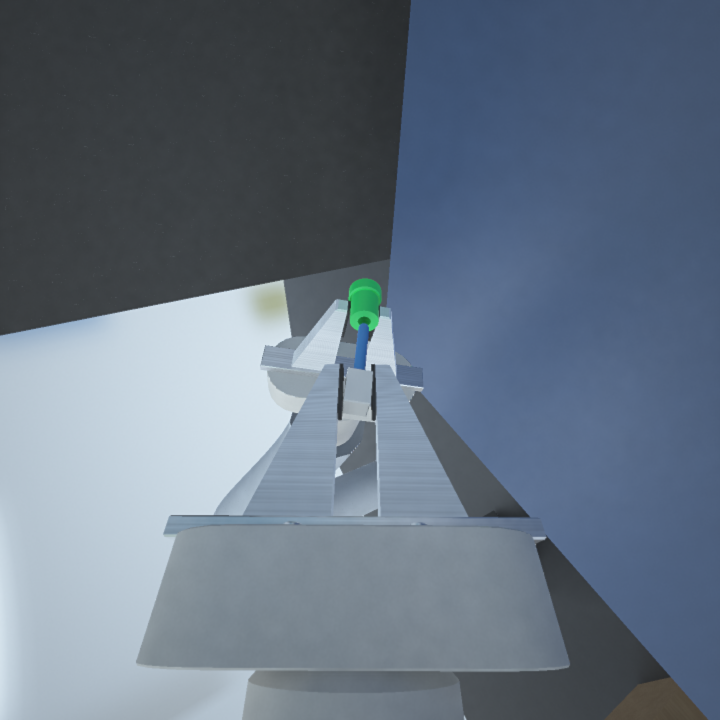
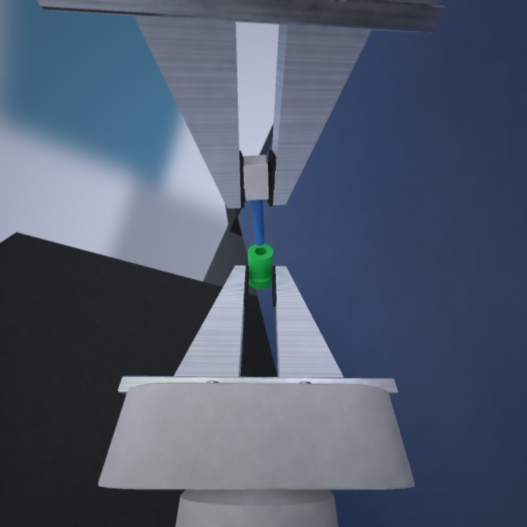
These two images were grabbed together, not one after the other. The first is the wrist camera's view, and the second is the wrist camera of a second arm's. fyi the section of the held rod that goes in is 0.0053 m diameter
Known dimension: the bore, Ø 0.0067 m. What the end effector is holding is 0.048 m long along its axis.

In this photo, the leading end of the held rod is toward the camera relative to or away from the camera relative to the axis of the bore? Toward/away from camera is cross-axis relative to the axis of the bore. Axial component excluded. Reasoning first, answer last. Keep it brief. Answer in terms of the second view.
The second view: tip at (260,244), bore at (260,251)
The first view: tip at (364,325), bore at (364,321)
Let g be the gap along the axis, d the offset away from the second view's camera, and s the offset to the right in the second view
s ≈ -0.3 mm
In the second view it looks 3.7 mm out along the axis: 0.75 g + 0.66 d = 3.7
In the first view it looks 1.7 mm out along the axis: 0.7 g - 0.7 d + 0.13 s = 1.7
Solving: g = 3.8 mm, d = 1.3 mm
Final answer: Away
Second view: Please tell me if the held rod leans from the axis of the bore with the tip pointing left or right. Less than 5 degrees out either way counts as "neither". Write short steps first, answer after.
Tip at (260,244)
30 mm back along its center line: (257,197)
If it were straight, that would be at (260,196)
The difference has a component of 3.1 px left
At about 2.07 px/mm, that's 3.1 / 2.07 = 1.5 mm
Its rear end leans asin(1.5 / 30) = 3° that way, so its tip points right
Final answer: neither
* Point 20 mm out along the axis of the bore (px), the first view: (363,351)
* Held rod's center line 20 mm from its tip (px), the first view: (360,356)
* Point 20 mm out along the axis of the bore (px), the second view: (260,222)
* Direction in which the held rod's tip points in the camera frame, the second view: [0.04, 0.71, 0.70]
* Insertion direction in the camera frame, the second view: [-0.01, 0.72, 0.70]
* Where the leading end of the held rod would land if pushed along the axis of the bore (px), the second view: (260,249)
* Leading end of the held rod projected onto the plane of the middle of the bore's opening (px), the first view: (364,319)
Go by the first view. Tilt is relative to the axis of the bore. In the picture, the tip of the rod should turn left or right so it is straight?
left
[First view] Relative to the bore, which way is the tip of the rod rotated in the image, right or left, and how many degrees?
Right, 3 degrees
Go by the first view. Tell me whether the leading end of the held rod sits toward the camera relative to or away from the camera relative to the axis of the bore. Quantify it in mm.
1.3 mm toward
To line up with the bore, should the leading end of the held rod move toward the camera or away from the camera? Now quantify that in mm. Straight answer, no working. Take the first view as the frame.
1.3 mm away
